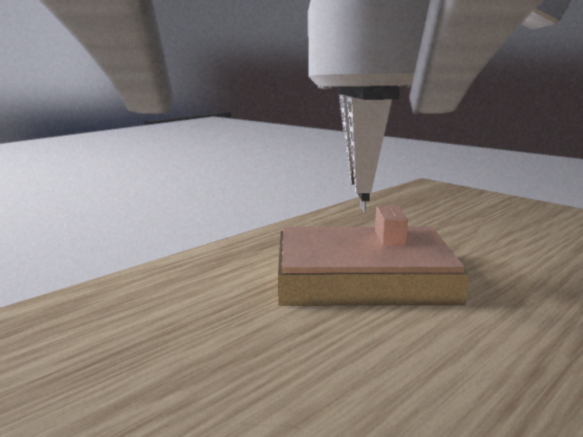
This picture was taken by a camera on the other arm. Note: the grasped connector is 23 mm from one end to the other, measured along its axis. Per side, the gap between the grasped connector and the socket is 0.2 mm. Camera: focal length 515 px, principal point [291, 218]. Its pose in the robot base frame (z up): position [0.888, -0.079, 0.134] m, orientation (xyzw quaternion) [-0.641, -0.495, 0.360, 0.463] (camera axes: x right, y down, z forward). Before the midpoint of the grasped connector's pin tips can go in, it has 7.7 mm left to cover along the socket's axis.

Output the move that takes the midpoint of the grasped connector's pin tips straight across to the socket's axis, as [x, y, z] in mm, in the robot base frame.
[-13.4, 24.5, 0.0]
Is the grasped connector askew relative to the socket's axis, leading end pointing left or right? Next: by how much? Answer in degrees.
right, 1 degree
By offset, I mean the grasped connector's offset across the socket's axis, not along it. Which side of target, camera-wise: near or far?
Near.
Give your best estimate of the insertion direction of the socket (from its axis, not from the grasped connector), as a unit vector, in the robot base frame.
[0.00, 0.00, -1.00]
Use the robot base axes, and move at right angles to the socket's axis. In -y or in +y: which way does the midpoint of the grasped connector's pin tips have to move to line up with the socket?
+y
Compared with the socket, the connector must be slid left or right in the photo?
Right
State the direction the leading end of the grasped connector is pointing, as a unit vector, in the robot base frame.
[0.06, -0.01, -1.00]
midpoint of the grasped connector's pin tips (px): [363, 209]
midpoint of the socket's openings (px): [391, 212]
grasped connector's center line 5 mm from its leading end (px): [363, 200]
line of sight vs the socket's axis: 73 degrees
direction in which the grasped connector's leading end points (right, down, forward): [0.01, 0.97, 0.26]
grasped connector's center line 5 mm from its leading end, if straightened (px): [363, 201]
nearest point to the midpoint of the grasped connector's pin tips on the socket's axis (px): [392, 200]
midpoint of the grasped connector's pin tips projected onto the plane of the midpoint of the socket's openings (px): [362, 222]
